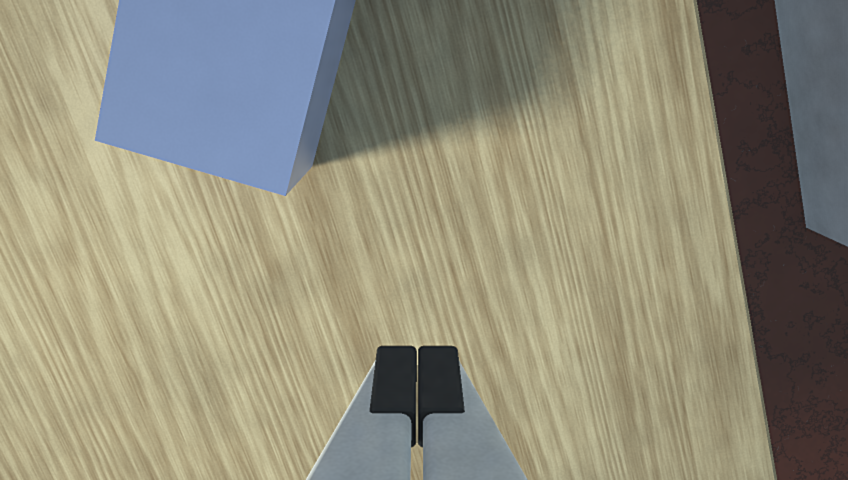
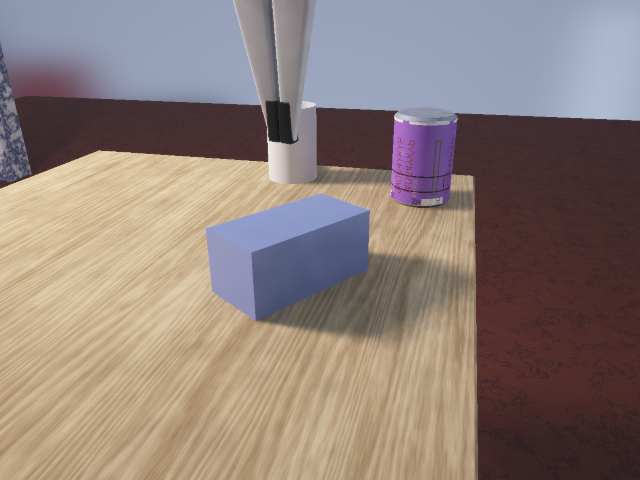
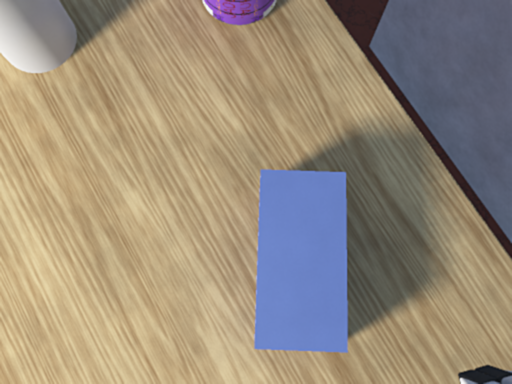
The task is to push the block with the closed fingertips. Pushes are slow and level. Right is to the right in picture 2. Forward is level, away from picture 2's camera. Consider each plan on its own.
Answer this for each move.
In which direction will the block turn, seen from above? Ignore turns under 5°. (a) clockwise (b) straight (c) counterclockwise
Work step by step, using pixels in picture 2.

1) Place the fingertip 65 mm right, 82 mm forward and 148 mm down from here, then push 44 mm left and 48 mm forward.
Center of mass: (291, 250)
Path: (370, 288) to (319, 263)
Looking along the push, its line passes 35 mm right of the center of mass.
Pushing on the right turns it counterclockwise.
Answer: c

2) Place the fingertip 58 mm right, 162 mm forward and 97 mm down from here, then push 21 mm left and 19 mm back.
Center of mass: (291, 250)
Path: (357, 201) to (336, 208)
Looking along the push, its line passes 1 mm right of the center of mass.
That leaves almost no lever to turn it.
Answer: b

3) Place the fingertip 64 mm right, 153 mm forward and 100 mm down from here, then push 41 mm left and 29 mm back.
Center of mass: (291, 250)
Path: (364, 207) to (321, 219)
Looking along the push, its line passes 1 mm right of the center of mass.
That leaves almost no lever to turn it.
Answer: b

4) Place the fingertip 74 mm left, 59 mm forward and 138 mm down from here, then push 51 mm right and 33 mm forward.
Center of mass: (291, 250)
Path: (203, 292) to (269, 273)
The line of the push goes through the center of mass.
That leaves almost no lever to turn it.
Answer: b
